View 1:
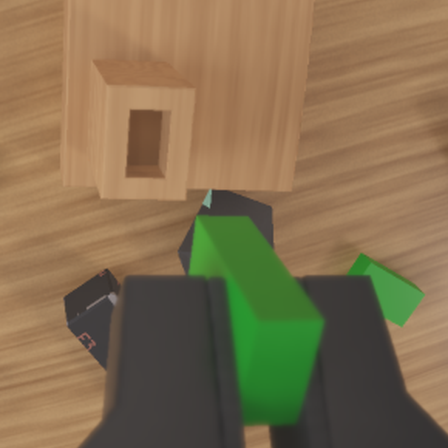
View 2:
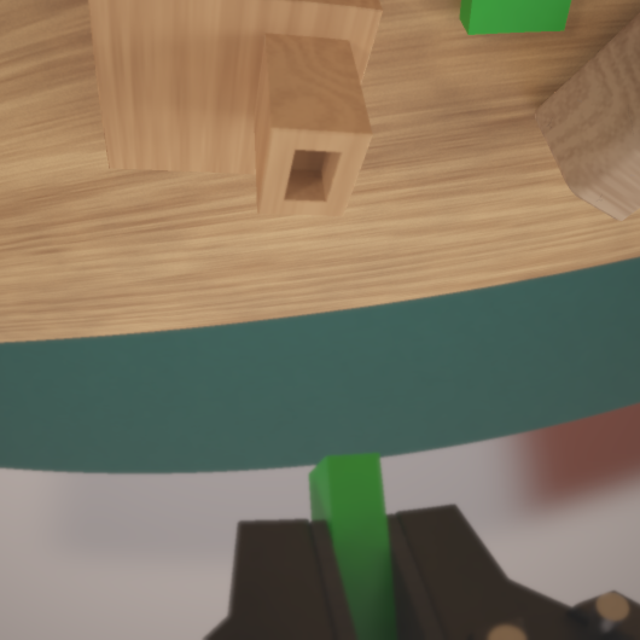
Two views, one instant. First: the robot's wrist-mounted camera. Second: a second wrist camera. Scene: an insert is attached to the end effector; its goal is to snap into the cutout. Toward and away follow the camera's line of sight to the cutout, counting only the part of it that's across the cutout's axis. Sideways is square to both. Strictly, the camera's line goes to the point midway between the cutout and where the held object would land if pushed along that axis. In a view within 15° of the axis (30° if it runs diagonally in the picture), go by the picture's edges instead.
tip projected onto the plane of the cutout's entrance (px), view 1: x=147, y=144
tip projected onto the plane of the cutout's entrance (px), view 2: x=312, y=177
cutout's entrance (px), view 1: x=148, y=144
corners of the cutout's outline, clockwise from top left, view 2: x=294, y=150, x=341, y=153, x=325, y=202, x=283, y=200
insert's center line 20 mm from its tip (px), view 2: x=352, y=595
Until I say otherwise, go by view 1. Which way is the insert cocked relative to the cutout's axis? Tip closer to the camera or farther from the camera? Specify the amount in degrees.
0°
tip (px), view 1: x=216, y=261
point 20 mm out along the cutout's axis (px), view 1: x=167, y=176
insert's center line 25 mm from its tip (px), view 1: x=271, y=362
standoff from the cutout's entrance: 55.2 mm
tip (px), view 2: x=341, y=464
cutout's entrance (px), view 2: x=311, y=177
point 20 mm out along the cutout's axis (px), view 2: x=321, y=264
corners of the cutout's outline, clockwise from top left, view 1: x=130, y=109, x=171, y=110, x=165, y=178, x=125, y=177
